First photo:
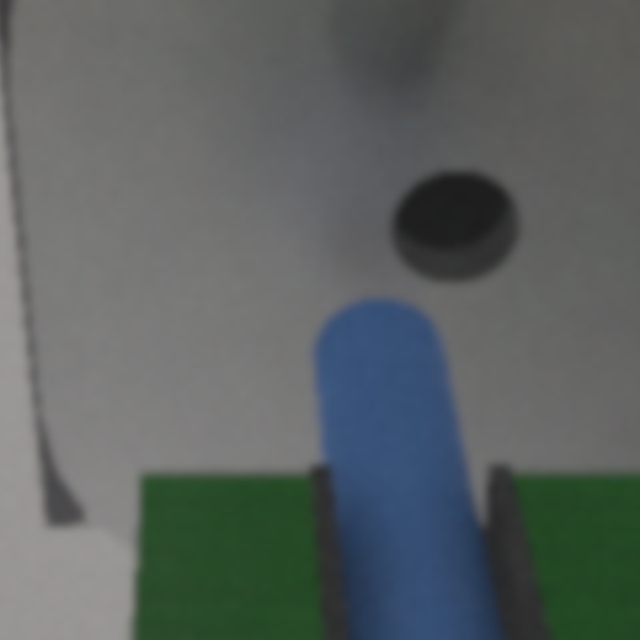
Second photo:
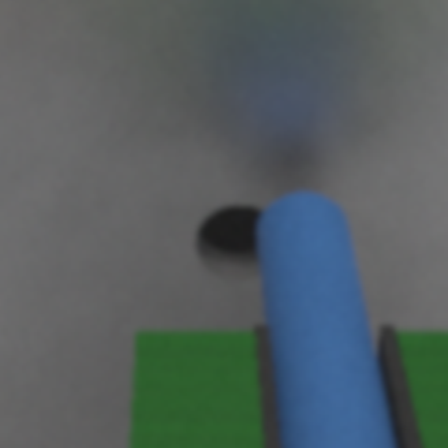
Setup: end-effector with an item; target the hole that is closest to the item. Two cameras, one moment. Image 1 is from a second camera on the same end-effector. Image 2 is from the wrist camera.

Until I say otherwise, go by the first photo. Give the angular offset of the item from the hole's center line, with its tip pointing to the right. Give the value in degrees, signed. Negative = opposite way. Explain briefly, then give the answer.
Tip at [377, 345]
20 mm back along its center line: [404, 532]
If it were straight, that would be at [404, 532]
The difference has a component of 0.0 px to the left
At about 16.91 px/mm, that's 0.0 / 16.91 = 0.0 mm
Its rear end leans asin(0.0 / 20) = 0° that way
Answer: 0
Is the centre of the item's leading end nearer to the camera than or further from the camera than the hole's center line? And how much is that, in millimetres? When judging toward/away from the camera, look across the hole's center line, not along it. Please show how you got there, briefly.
The first photo: tip at [377, 345], hole at [455, 227]
The second photo: tip at [301, 226], hole at [239, 242]
Let g be the gap along the axis, d the offset away from the first photo's camera, and s the offset to the right in the first photo
s ≈ -6.9 mm
In the first photo it looks 6.7 mm out along the axis: 0.5 g + 0.86 d + 0.04 s = 6.7
In the second photo it looks -1.2 mm out along the axis: 0.55 g - 0.83 d + 0.11 s = -1.2
Solving: g = 6.1 mm, d = 4.6 mm
Answer: 4.6 mm further
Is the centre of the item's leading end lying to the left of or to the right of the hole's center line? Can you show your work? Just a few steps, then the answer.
Tip at [377, 345], hole at [455, 227]
Gap along the axis ≈ 6.0 mm
Pushed straight in, it lands at [370, 298]
Its miss has a component of 96.9 px to the left
Scale that way ≈ 14.06 px/mm
Offset = 96.9 / 14.06 = 6.9 mm
Answer: left
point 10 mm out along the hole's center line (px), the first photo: [473, 303]
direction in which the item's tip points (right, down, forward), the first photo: [0.00, -0.39, 0.92]
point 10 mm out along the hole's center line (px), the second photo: [243, 299]
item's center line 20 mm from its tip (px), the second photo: [321, 355]
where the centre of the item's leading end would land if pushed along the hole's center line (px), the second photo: [297, 194]
